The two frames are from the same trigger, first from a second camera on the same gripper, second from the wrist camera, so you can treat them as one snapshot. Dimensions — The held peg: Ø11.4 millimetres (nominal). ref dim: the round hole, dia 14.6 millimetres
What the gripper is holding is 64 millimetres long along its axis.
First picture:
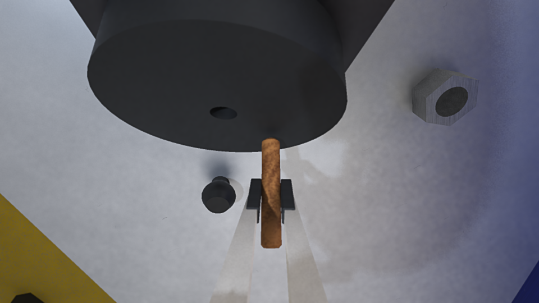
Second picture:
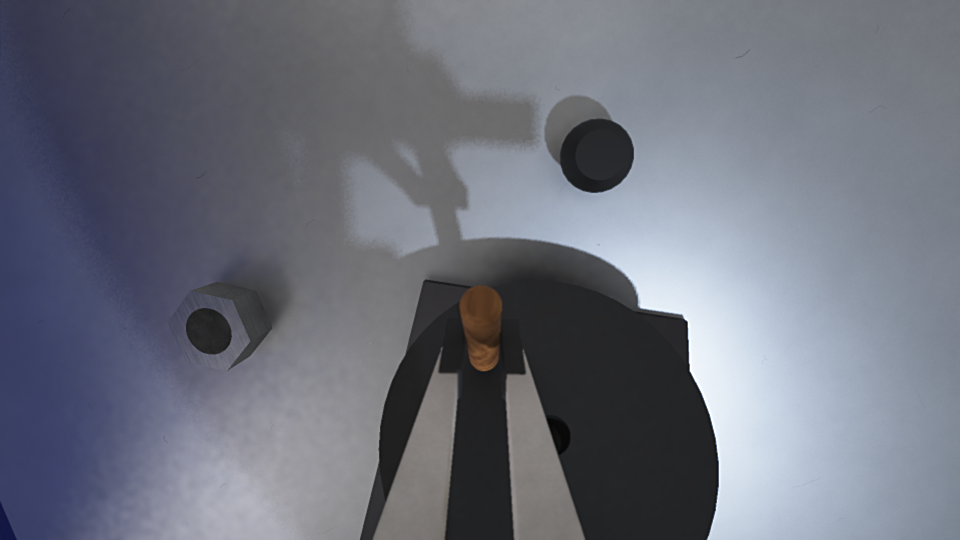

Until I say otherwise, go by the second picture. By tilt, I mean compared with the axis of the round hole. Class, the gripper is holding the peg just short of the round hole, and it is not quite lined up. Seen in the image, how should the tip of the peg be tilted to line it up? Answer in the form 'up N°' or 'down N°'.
down 3°
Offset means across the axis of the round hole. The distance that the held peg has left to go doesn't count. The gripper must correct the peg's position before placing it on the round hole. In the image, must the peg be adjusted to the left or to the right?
To the right
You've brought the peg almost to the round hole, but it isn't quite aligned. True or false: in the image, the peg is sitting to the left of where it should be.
True
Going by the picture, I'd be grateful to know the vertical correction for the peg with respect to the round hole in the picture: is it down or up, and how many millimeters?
Down, 28.5 mm
